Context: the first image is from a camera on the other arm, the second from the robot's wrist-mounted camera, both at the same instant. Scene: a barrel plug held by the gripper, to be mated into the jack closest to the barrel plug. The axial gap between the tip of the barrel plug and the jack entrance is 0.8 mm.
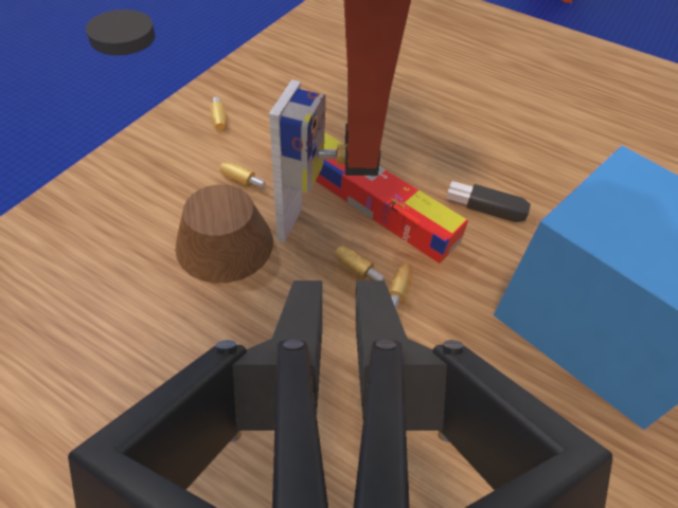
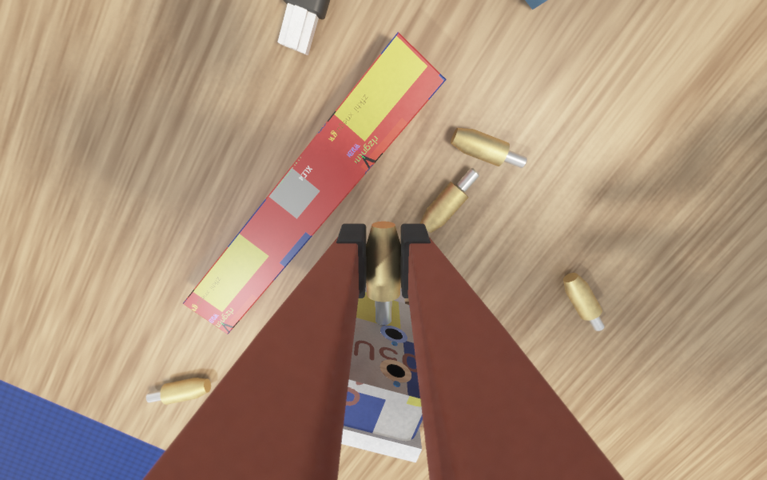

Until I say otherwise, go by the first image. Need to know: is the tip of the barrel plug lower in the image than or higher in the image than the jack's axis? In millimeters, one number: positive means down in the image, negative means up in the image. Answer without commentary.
0.4
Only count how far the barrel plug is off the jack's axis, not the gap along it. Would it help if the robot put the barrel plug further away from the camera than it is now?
No
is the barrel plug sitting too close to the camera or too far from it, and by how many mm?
too far from the camera, 5.6 mm
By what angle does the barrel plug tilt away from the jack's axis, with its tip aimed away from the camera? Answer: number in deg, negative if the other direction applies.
-13
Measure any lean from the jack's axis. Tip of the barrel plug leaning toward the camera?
Yes
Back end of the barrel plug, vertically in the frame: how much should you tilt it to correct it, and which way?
13°, down
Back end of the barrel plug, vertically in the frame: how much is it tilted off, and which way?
13°, up
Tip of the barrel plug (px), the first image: [317, 153]
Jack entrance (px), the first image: [314, 152]
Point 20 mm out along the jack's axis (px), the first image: [348, 161]
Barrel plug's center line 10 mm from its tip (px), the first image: [335, 154]
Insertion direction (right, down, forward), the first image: [-0.95, -0.27, 0.16]
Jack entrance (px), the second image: [393, 333]
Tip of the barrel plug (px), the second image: [383, 322]
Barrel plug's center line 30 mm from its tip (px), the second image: [383, 239]
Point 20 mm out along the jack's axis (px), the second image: [414, 281]
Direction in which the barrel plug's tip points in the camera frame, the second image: [0.00, 0.94, 0.34]
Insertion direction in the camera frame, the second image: [-0.31, 0.90, 0.30]
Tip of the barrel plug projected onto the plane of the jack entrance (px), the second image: [382, 324]
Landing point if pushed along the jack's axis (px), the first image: [316, 153]
